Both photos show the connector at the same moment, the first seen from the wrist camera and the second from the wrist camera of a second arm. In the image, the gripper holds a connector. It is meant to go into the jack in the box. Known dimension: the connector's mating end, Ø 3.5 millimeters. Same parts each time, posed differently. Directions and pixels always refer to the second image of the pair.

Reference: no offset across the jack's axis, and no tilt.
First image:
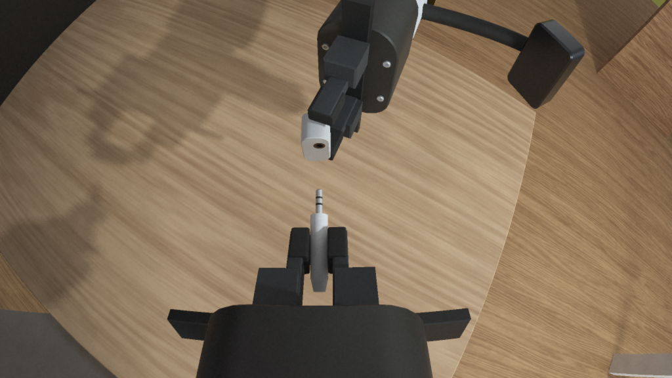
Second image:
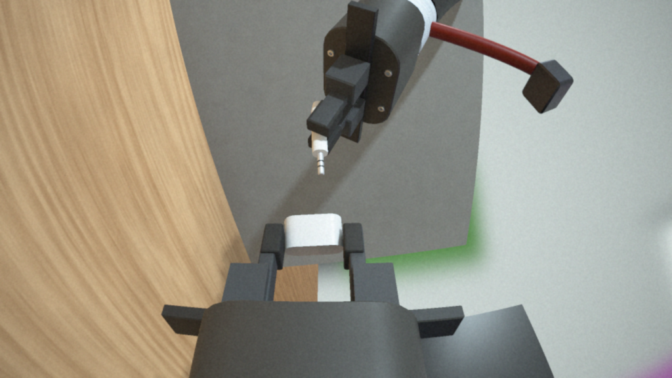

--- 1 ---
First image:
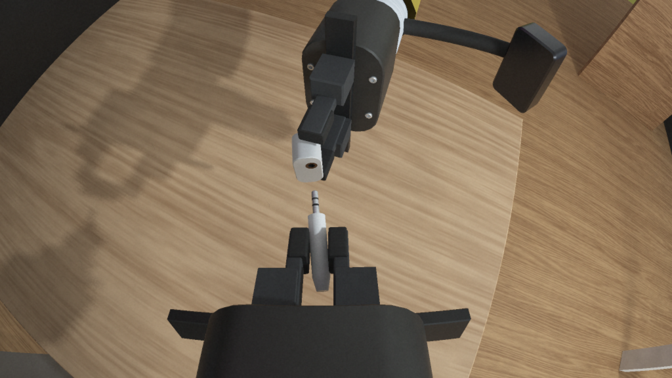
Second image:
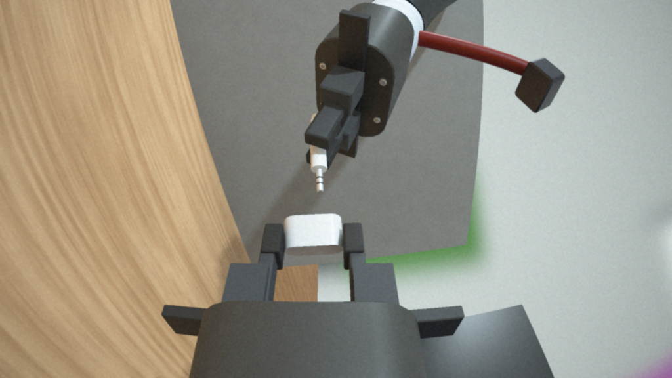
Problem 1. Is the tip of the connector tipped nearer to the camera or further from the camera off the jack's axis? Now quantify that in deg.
0.0°
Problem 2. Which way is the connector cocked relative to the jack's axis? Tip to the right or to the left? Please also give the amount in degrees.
0.2° left
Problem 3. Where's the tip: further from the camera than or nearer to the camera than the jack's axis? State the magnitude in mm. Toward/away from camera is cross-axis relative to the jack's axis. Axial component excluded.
0.6 mm nearer
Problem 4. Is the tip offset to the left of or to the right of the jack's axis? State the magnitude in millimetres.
1.1 mm left
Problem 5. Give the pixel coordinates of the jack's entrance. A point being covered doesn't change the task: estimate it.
[323, 218]

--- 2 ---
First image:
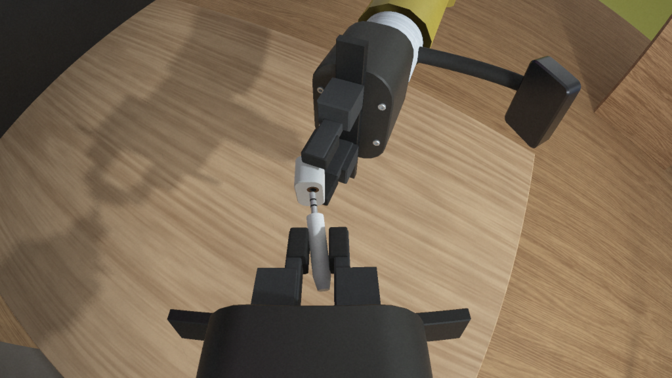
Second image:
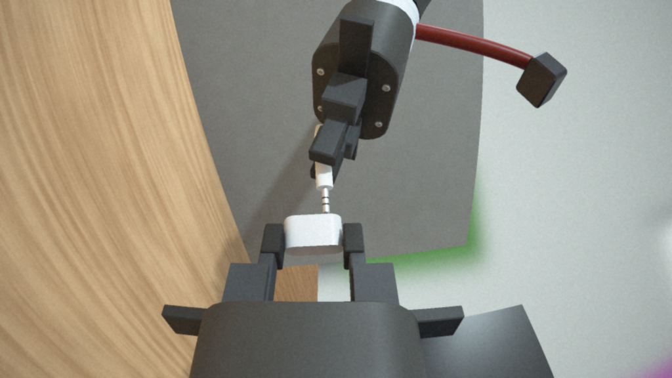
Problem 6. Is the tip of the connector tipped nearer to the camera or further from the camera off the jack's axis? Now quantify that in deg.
6.6° further
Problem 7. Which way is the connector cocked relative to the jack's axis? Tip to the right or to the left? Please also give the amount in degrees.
0.2° right
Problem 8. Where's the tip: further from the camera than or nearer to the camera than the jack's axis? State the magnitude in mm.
0.2 mm further
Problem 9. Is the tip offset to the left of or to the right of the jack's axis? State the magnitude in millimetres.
1.5 mm right
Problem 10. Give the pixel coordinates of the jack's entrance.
[323, 218]
